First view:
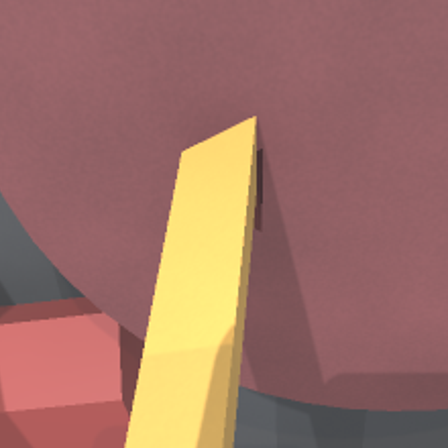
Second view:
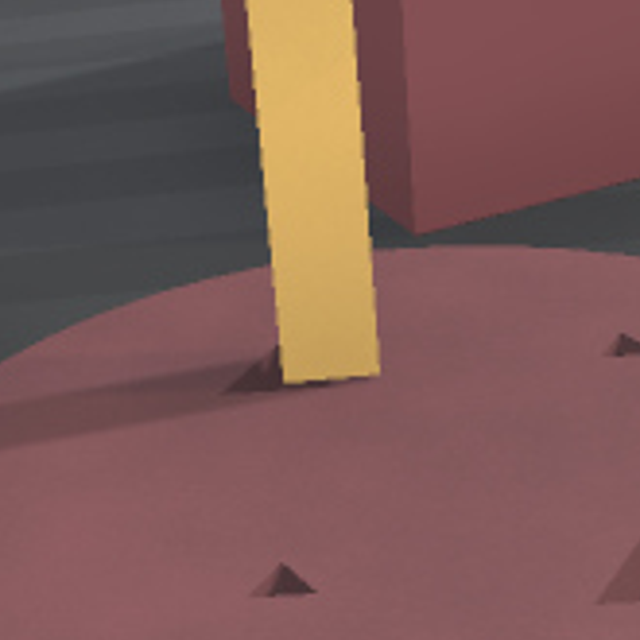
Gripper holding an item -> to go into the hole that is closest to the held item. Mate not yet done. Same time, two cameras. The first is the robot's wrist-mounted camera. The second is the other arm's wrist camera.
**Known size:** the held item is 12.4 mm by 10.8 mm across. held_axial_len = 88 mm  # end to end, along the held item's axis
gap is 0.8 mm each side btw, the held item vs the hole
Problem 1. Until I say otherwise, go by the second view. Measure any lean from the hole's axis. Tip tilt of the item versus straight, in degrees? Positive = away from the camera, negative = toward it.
-3°

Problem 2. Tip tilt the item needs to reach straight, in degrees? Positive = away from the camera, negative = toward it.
+3°

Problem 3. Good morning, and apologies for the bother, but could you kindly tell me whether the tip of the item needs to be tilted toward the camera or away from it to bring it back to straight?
Away

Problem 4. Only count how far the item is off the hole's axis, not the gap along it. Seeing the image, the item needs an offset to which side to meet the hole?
The left
